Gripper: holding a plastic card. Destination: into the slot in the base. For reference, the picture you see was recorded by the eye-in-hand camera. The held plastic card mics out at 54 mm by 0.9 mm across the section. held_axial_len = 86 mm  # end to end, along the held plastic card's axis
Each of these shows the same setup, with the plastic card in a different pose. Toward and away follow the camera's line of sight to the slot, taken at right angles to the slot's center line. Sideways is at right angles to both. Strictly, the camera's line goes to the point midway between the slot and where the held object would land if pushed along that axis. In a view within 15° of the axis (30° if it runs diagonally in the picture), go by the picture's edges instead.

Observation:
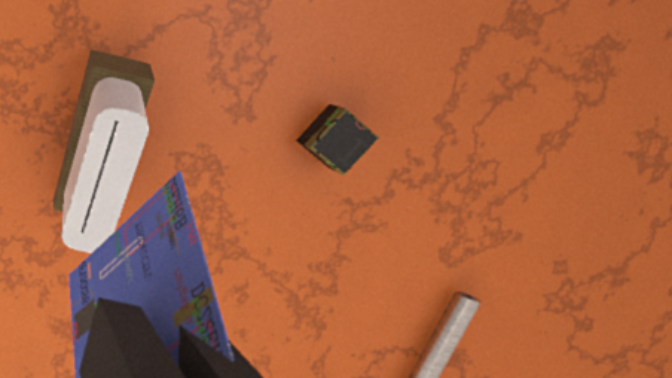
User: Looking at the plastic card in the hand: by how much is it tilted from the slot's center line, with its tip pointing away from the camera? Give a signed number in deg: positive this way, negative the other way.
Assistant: -11

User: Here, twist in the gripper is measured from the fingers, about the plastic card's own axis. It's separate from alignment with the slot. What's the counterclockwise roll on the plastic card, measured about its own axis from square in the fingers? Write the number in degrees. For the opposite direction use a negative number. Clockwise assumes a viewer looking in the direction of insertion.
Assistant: -24

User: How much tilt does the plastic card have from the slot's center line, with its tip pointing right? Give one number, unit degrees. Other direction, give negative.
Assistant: -3

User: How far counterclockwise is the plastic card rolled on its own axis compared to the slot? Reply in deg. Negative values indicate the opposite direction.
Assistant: -23

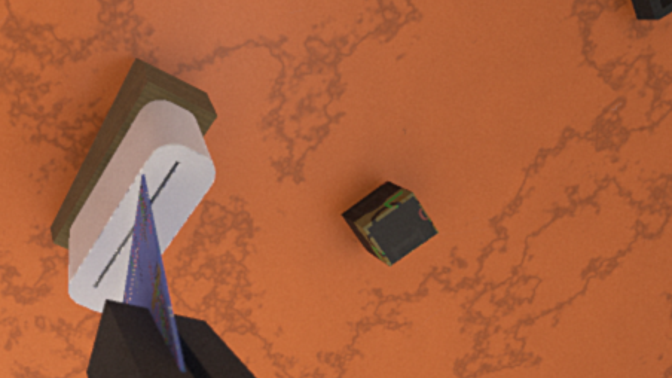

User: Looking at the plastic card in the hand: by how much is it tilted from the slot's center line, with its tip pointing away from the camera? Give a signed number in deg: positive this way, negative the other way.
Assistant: -1

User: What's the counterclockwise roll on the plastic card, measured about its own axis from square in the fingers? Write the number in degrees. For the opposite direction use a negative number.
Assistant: 10

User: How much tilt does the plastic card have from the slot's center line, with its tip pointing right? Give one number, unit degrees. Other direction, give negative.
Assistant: -1

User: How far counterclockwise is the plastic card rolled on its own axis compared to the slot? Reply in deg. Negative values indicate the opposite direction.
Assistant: 23

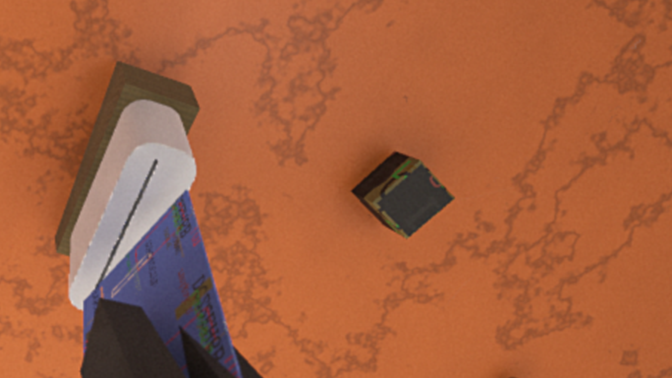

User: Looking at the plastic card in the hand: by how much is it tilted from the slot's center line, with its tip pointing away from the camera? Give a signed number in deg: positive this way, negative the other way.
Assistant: 0

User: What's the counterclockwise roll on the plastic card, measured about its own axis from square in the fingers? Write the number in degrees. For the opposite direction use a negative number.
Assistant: -21

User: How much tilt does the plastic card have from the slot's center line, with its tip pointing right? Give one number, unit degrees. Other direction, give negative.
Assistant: 0

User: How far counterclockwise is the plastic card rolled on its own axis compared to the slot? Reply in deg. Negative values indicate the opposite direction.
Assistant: -16

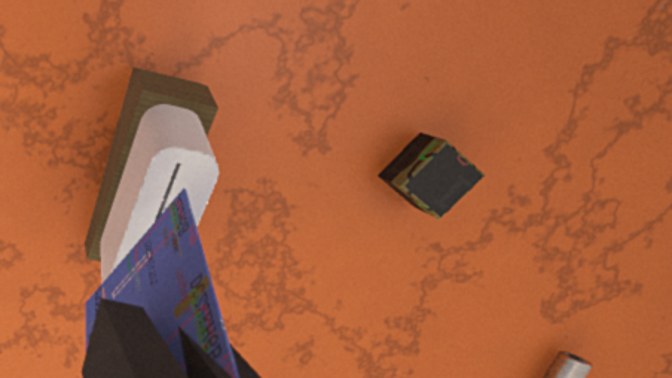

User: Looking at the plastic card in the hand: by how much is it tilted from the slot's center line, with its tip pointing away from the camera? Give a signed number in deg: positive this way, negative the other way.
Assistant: 0

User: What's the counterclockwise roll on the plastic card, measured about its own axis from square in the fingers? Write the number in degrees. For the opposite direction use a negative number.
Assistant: -19

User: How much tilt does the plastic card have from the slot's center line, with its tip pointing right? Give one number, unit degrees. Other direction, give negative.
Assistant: 0

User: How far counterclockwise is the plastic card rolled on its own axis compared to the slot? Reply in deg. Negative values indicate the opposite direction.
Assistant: -19

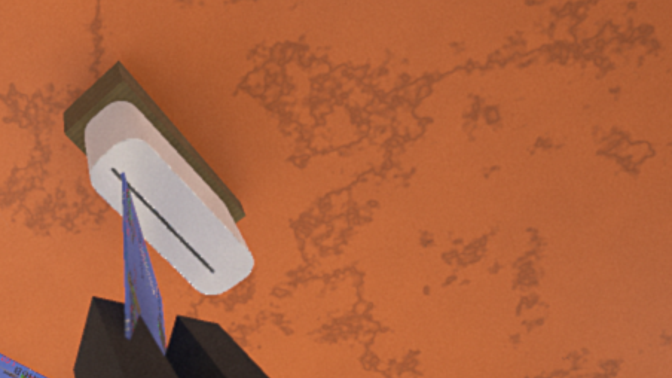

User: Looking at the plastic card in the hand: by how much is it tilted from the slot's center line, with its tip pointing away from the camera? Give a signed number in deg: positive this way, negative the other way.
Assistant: -6

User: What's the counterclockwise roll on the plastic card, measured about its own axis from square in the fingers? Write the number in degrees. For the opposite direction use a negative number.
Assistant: 31

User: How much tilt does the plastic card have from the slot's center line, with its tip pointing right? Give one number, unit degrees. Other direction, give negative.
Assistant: 7

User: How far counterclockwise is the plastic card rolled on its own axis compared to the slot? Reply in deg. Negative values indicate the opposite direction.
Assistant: -26

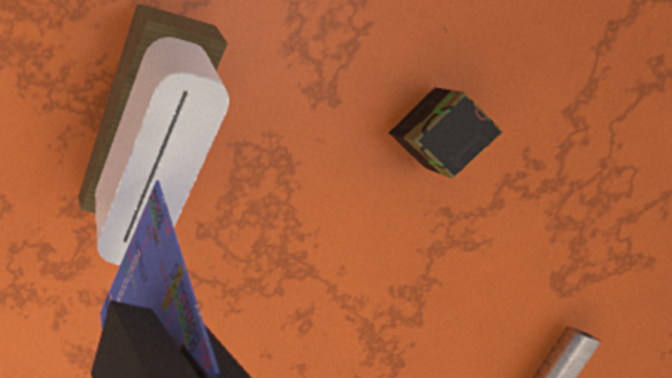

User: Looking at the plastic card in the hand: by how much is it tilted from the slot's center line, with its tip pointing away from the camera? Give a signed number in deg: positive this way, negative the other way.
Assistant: 0

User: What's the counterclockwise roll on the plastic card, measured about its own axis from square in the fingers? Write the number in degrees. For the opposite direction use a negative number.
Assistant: -3

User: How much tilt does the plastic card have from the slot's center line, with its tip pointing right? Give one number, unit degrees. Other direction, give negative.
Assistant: -2

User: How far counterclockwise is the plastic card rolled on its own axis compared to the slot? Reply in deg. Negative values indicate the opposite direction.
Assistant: -1

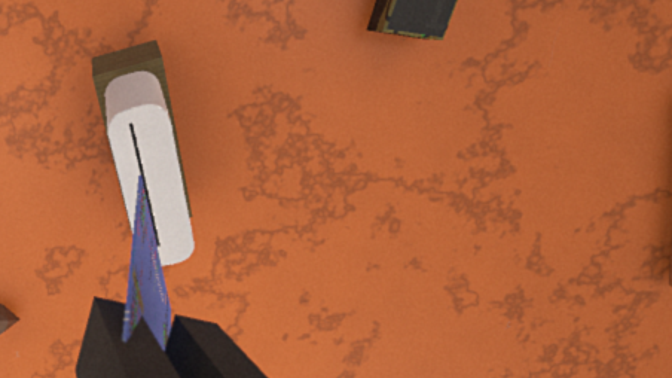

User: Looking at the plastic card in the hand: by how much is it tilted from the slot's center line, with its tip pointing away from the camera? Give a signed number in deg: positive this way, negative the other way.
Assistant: -1

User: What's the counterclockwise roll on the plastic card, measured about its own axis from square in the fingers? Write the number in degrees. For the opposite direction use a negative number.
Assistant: 29

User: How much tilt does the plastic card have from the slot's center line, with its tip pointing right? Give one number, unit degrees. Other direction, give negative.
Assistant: 7

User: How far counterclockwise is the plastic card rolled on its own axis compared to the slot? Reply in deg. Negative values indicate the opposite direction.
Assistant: 0

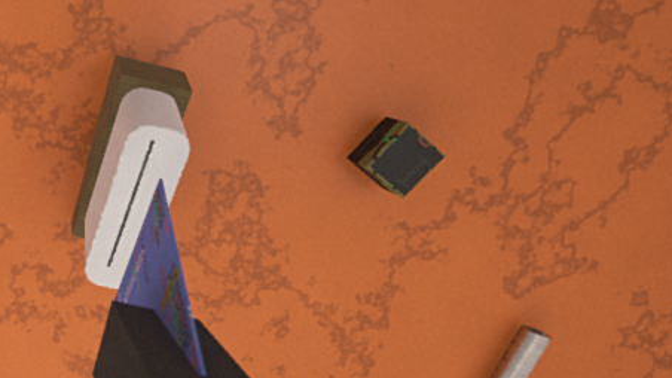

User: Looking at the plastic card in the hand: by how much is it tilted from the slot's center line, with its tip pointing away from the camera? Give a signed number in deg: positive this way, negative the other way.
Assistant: 0

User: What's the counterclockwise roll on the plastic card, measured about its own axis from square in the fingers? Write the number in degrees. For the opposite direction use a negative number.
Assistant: 0

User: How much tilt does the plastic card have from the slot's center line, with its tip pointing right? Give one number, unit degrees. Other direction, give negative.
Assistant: 0

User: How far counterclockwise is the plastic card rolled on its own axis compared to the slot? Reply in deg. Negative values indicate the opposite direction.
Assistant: 0
